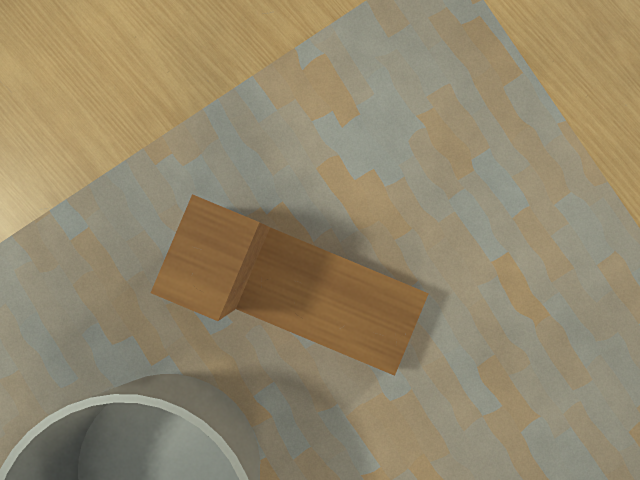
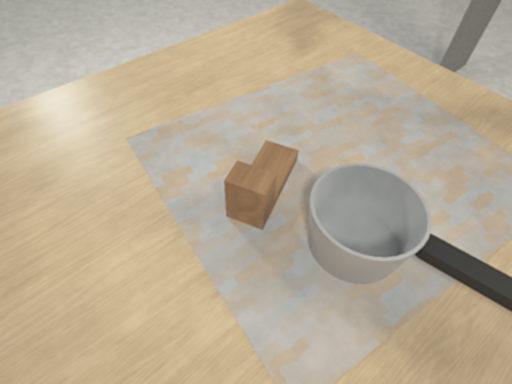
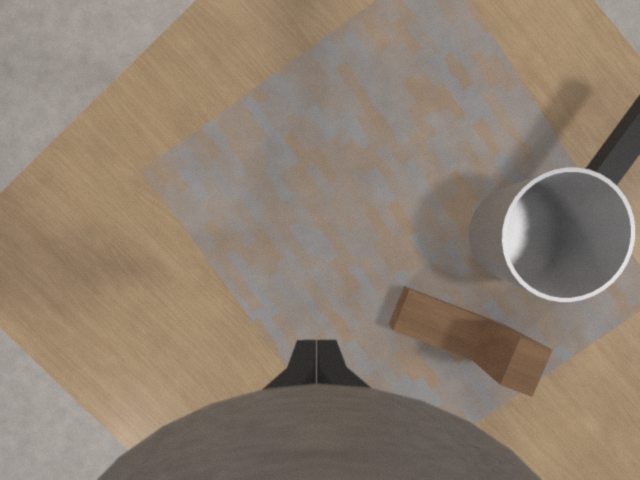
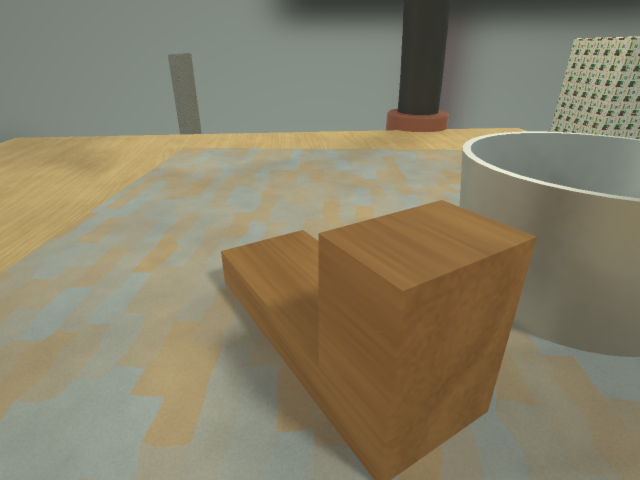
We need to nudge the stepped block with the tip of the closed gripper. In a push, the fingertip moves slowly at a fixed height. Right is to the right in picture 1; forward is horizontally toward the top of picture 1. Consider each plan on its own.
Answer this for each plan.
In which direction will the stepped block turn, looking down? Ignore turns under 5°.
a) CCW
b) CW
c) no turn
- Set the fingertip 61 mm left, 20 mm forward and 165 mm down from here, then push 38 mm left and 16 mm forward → c
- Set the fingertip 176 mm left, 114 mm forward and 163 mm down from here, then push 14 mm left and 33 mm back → a
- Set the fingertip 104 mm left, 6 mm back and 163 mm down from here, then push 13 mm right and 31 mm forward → a
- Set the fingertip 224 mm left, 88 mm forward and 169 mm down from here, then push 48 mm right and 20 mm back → c
